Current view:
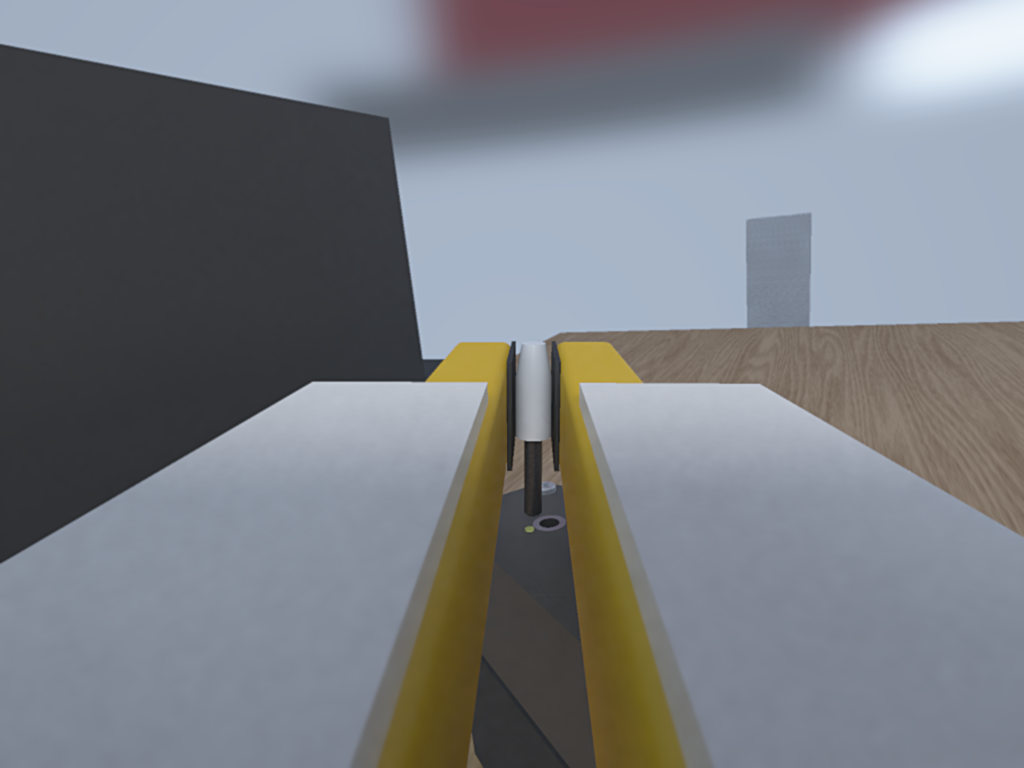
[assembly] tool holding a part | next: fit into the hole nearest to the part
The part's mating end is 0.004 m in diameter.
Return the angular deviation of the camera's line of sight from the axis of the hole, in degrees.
63°
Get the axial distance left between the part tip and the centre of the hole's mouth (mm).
4.1 mm
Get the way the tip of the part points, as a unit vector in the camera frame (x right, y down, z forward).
[0.00, 0.98, 0.21]
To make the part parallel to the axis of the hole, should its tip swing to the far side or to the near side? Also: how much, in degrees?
far side, 2°
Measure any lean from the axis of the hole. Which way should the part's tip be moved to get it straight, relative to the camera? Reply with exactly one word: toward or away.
away
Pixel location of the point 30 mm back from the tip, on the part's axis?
x=533, y=381
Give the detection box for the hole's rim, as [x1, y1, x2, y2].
[539, 518, 559, 528]
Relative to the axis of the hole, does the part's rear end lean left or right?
right
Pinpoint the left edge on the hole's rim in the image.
x=539, y=524
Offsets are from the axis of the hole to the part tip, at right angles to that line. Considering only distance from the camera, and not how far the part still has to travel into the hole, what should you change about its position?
Move it farther from the camera
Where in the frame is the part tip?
x=532, y=514
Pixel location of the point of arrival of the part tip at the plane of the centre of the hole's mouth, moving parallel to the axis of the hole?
x=534, y=531
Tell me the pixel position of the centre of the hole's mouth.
x=549, y=523
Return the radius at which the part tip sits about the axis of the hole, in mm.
4.7 mm
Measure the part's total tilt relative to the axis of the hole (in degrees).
6°
